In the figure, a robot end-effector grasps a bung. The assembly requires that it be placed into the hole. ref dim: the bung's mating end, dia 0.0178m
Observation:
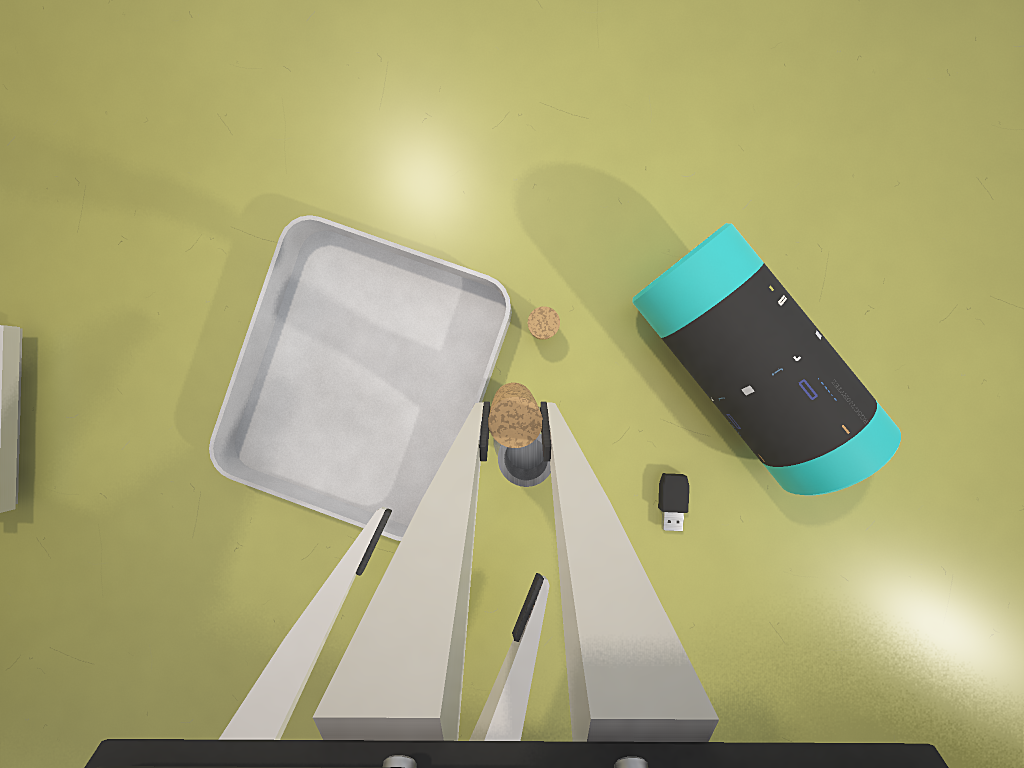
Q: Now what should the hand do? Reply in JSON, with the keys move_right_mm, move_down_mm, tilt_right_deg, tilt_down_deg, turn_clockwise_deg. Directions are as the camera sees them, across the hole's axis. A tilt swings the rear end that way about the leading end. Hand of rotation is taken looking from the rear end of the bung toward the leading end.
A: {"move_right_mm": 5.0, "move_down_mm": 24.8, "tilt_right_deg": -3, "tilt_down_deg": -15, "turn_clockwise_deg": 0}
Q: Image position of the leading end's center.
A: [513, 401]
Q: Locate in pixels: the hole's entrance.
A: [526, 458]
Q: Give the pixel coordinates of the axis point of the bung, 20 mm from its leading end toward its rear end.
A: [515, 418]
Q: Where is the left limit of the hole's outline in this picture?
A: [504, 458]
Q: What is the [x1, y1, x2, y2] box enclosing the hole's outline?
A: [504, 436, 547, 480]
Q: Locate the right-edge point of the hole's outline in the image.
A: [548, 458]
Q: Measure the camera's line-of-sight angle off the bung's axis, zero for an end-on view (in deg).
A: 18°
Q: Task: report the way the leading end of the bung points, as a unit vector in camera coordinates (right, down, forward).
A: [-0.03, -0.27, 0.96]
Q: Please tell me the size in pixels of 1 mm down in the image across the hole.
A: 2.4
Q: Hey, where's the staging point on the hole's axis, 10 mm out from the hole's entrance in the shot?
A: [526, 462]
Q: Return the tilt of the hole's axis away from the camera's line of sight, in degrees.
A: 10°
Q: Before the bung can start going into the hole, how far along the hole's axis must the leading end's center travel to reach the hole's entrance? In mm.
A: Unclear when looking along the axis: about 5 to 26 mm. A side view would help.
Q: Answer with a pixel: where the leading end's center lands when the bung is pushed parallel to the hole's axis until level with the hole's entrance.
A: [514, 400]
